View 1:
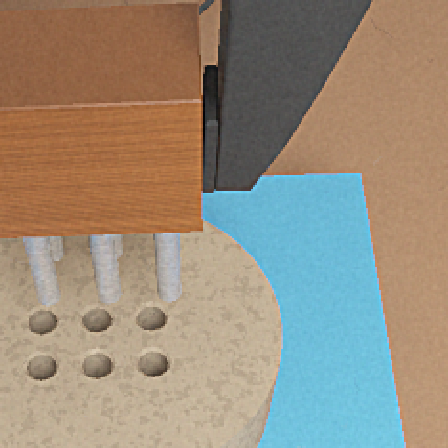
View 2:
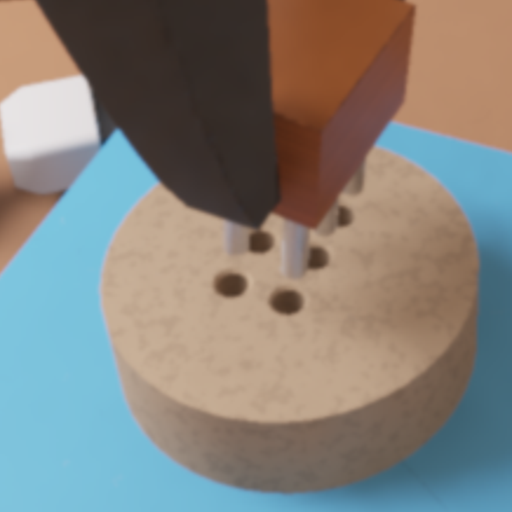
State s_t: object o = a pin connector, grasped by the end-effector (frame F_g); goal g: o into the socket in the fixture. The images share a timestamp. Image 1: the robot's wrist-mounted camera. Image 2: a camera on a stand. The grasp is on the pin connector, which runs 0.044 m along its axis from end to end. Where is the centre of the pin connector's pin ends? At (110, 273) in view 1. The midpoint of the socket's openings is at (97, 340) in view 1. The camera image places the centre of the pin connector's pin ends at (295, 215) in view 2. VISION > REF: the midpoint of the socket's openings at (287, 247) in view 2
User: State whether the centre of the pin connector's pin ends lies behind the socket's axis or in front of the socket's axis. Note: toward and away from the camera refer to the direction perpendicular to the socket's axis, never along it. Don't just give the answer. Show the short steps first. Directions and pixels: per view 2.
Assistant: View 2: bottom at (295, 215), socket at (287, 247)
View 1: bottom at (110, 273), socket at (97, 340)
Let g be the gap along the axis, d the offset away from view 2's camera, and s the offset to the right in view 2
s ≈ 2.2 mm
In view 2 it looks 5.8 mm out along the axis: 0.67 g + 0.74 d = 5.8
In view 1 it looks 12.7 mm out along the axis: 0.6 g - 0.32 d + 0.73 s = 12.7
Solving: g = 15.3 mm, d = -6.0 mm
So: In front
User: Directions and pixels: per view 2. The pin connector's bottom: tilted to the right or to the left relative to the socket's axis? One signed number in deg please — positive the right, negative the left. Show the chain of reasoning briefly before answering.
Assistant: Bottom at (295, 215)
30 mm back along its center line: (301, 99)
If it were straight, that would be at (283, 99)
The difference has a component of 18.0 px to the right
At about 5.76 px/mm, that's 18.0 / 5.76 = 3.1 mm
Its back end leans asin(3.1 / 30) = 6° that way, so its bottom points to the left
So: -6
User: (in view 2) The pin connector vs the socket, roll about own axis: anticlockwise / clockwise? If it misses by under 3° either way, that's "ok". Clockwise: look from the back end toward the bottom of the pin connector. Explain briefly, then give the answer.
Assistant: Across its bottom, its midline runs from (259, 201) to (331, 230)
Matched to the socket, that would run from (258, 202) to (332, 229)
So it's rolled about 2° clockwise
So: ok
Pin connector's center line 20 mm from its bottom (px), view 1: (98, 187)
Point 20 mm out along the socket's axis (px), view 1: (88, 276)
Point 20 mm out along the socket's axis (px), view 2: (279, 177)
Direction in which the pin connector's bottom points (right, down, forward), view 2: [-0.11, 0.74, 0.66]
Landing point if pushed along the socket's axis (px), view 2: (300, 268)
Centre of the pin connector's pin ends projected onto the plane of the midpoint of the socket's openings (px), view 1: (114, 321)
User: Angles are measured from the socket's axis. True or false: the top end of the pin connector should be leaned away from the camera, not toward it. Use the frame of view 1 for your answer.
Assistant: False
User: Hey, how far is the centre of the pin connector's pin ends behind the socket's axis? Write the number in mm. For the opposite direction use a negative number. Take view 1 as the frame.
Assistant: 4.5
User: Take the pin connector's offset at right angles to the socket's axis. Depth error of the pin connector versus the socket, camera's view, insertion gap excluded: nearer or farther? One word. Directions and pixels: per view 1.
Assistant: farther
